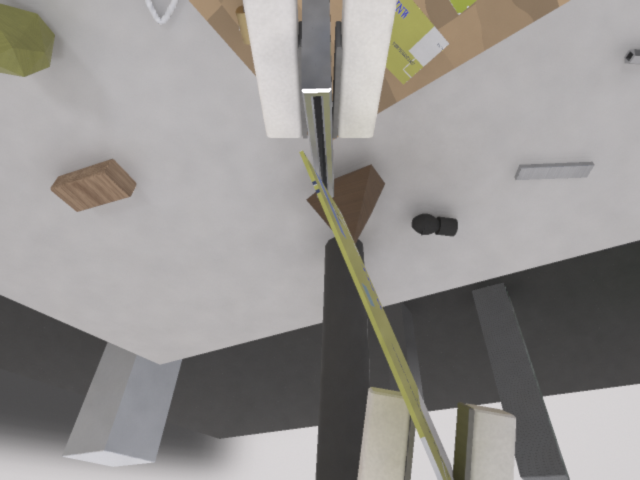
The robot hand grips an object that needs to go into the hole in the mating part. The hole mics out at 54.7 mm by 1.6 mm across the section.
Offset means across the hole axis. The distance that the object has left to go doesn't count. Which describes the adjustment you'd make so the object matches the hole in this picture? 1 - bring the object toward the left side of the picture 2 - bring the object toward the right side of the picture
1

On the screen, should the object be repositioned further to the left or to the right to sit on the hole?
It should be repositioned further to the left.

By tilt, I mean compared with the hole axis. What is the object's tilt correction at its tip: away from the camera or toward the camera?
The tip needs 2° toward the camera.

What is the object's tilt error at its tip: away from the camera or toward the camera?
The tip is off by 2° away from the camera.

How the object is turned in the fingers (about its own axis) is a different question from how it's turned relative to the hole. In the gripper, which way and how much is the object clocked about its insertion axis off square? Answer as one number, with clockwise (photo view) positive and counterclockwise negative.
-11°

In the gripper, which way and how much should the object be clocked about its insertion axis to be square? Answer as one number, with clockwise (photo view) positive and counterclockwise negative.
11°

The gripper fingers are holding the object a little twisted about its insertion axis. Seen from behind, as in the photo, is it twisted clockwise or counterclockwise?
Counterclockwise

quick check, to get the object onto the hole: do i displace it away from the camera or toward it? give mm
toward the camera, 10.7 mm

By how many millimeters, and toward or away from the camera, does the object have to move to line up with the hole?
10.7 mm toward the camera.

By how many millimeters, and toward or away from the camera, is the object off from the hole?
10.7 mm away from the camera.

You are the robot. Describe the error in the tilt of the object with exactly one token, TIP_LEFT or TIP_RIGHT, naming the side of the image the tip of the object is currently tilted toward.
TIP_LEFT

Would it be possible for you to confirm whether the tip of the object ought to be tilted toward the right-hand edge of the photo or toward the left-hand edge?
It ought to be tilted toward the right-hand edge.

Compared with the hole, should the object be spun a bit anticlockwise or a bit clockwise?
clockwise

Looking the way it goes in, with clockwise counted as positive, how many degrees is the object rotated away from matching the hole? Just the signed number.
-10
